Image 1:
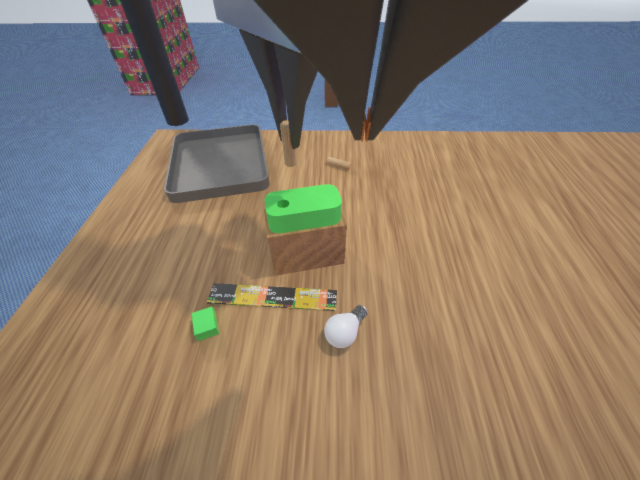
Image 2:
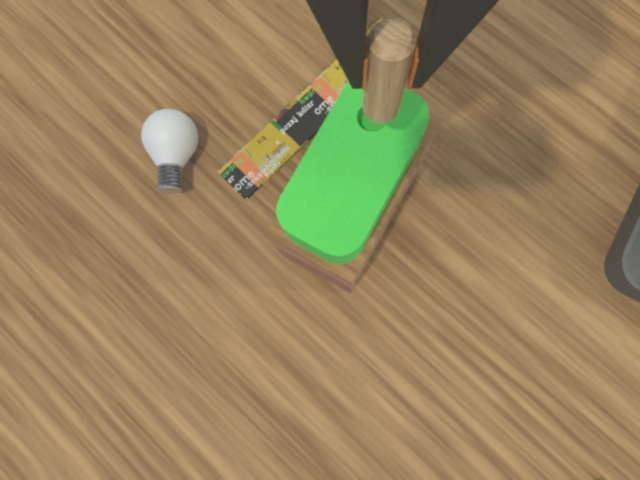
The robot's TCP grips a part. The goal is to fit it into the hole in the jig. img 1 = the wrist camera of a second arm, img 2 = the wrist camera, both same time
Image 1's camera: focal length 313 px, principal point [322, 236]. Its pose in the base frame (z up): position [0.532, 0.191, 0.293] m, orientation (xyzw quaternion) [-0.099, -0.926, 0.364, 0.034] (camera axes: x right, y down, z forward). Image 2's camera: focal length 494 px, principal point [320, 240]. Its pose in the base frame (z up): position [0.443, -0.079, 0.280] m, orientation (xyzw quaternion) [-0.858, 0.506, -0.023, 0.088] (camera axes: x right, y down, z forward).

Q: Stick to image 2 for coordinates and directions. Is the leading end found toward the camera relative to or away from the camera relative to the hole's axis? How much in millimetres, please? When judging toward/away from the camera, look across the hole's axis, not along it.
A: toward, 14 mm

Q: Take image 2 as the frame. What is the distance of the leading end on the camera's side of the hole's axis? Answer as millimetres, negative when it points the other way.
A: 14

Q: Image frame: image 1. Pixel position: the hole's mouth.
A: [283, 203]

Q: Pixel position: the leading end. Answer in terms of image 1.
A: [291, 164]

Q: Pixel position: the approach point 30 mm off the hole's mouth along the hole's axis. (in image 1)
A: [279, 179]

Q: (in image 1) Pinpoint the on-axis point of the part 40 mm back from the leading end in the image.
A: [287, 123]

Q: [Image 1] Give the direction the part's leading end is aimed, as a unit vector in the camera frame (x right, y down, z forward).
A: [0.01, 0.68, 0.73]

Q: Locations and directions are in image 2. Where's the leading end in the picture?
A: [380, 108]

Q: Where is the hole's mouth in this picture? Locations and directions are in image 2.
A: [372, 117]

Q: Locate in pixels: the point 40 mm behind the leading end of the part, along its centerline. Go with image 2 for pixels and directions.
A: [392, 36]

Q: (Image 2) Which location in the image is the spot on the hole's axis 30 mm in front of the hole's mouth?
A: [377, 81]

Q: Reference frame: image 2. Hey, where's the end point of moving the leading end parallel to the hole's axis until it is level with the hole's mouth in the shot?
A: [373, 150]

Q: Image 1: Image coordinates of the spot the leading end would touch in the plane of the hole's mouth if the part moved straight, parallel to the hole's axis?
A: [294, 197]
